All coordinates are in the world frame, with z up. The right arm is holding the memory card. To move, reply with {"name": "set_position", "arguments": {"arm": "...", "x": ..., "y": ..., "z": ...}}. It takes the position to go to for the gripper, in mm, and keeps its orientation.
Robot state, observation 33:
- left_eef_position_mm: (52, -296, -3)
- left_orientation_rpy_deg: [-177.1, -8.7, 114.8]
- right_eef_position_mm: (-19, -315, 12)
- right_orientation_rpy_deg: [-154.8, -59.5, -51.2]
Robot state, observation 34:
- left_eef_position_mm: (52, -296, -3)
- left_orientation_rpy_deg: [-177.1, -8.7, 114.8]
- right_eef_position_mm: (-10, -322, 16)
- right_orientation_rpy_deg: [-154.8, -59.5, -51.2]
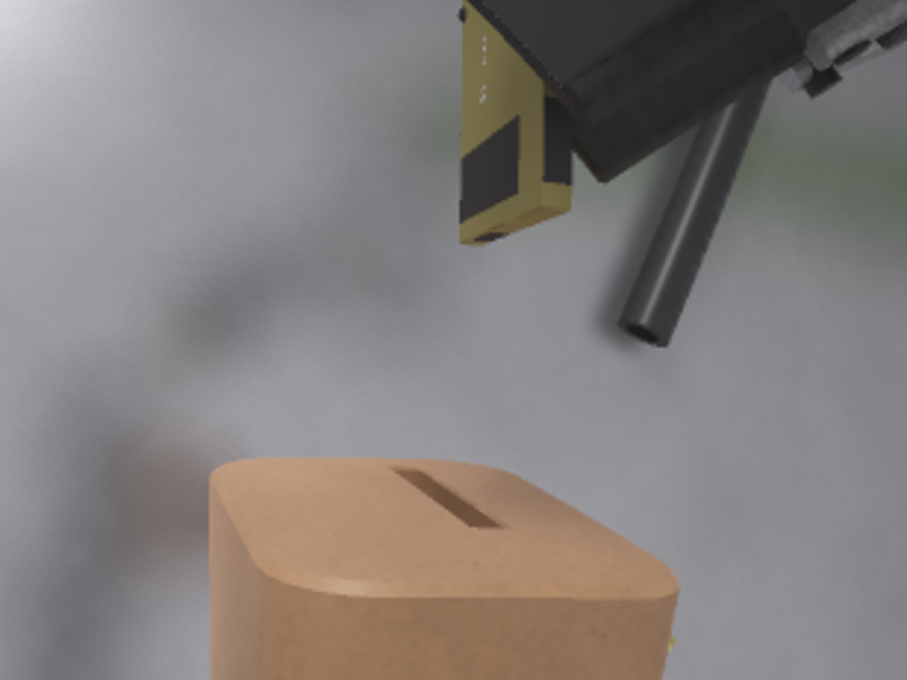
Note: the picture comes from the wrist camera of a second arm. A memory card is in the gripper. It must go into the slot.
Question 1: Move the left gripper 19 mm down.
{"name": "set_position", "arguments": {"arm": "left", "x": 52, "y": -296, "z": -22}}
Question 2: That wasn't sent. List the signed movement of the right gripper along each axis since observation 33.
(9, -7, 4)
